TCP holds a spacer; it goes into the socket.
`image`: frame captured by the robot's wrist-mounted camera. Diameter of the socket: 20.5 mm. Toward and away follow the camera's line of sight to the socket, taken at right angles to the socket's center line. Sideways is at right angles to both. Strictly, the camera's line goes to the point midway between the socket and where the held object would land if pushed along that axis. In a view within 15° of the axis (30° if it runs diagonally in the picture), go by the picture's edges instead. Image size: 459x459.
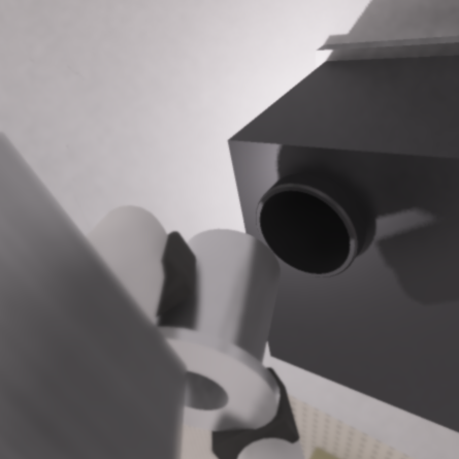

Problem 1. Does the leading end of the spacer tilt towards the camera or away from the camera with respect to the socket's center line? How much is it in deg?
away, 11 deg
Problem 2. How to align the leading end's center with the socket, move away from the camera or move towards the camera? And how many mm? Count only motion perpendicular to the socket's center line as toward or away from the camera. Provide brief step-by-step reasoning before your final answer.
Leading end at (229, 268), socket at (302, 234)
Gap along the axis ≈ 14.8 mm
Pushed straight in, it lands at (267, 227)
Its miss has a component of 16.8 px away from the camera
Scale that way ≈ 3.34 px/mm
Offset = 16.8 / 3.34 = 5.0 mm
Answer: towards, 5.0 mm
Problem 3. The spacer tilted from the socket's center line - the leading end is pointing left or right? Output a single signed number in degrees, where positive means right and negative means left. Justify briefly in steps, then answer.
Leading end at (229, 268)
20 mm back along its center line: (204, 349)
If it were straight, that would be at (166, 337)
The difference has a component of 36.8 px right
At about 5.77 px/mm, that's 36.8 / 5.77 = 6.4 mm
Its rear end leans asin(6.4 / 20) = 19° that way, so its leading end points left
Answer: -19
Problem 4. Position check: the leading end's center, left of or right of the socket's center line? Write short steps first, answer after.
Leading end at (229, 268), socket at (302, 234)
Gap along the axis ≈ 14.8 mm
Pushed straight in, it lands at (267, 227)
Its miss has a component of 30.6 px left
Scale that way ≈ 4.73 px/mm
Offset = 30.6 / 4.73 = 6.5 mm
Answer: left
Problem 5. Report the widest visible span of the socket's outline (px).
100 px
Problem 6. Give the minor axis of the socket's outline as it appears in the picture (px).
72 px
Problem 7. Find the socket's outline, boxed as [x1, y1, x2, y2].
[259, 190, 349, 274]
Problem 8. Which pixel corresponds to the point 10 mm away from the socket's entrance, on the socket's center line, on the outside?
(277, 263)
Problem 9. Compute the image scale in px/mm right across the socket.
4.9
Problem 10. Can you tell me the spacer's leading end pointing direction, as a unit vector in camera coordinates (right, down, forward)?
[0.26, -0.73, 0.63]
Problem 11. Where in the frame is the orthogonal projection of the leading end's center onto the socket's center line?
(265, 278)
